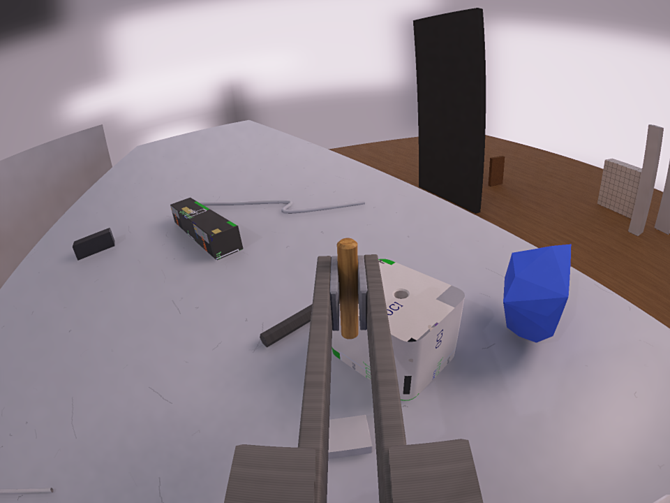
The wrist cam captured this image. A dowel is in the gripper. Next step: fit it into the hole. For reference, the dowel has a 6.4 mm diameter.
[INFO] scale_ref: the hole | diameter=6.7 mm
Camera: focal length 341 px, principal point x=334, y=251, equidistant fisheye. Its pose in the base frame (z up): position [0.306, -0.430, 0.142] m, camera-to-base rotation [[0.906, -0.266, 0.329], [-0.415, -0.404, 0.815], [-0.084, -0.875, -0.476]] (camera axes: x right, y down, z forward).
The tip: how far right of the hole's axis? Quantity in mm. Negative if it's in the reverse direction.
-21.4
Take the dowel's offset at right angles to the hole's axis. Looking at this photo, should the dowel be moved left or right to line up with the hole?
It should be moved right.
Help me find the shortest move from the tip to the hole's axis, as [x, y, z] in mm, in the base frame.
[35.5, 18.6, 0.0]
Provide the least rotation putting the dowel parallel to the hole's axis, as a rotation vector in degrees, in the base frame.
[-3, -1, 0]
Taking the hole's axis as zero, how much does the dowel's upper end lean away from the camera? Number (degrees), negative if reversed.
-2
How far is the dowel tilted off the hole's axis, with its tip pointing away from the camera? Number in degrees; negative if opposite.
2
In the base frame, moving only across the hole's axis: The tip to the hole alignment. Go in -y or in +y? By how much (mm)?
+y, 18.6 mm
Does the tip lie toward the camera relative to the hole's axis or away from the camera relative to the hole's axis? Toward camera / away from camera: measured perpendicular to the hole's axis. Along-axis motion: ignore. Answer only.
toward
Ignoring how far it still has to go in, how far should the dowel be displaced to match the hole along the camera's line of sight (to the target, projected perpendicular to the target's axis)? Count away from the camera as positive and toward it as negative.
+33.8 mm
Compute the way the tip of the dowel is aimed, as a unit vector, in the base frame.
[-0.02, 0.05, -1.00]
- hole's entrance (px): x=401, y=293
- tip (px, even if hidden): x=349, y=334
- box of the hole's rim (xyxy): [393, 289, 408, 297]
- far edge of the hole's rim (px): x=400, y=289
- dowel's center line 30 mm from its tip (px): x=347, y=268
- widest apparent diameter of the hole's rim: 14 px
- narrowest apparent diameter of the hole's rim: 9 px
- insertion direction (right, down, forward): [0.08, 0.88, 0.48]
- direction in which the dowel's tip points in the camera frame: [0.05, 0.86, 0.51]
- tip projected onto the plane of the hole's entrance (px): x=350, y=346
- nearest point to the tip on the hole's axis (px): x=401, y=282
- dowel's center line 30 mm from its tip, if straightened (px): x=344, y=266
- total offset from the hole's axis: 40.0 mm
